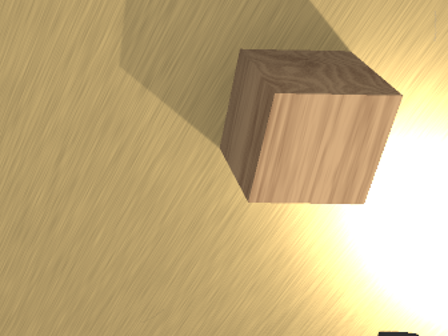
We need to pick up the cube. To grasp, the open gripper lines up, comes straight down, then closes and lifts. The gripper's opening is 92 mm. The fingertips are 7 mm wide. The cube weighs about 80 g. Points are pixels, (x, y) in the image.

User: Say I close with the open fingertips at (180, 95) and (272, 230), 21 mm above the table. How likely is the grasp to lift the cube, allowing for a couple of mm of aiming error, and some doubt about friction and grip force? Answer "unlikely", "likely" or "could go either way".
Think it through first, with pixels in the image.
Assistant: Way in: clear.
The fingers overlap it by 30 mm from their tips.
They meet a corner or a slope.
That's too steep for friction to hold.
Answer: unlikely
